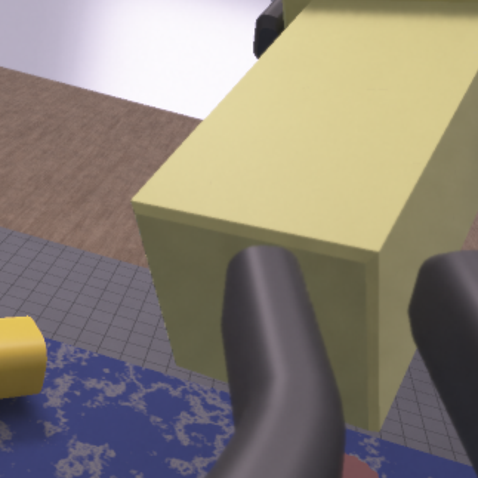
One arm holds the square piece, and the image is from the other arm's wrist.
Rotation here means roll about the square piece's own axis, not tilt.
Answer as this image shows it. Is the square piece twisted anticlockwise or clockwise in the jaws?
anticlockwise

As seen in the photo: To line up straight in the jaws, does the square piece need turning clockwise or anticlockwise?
clockwise

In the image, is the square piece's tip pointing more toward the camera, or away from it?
toward
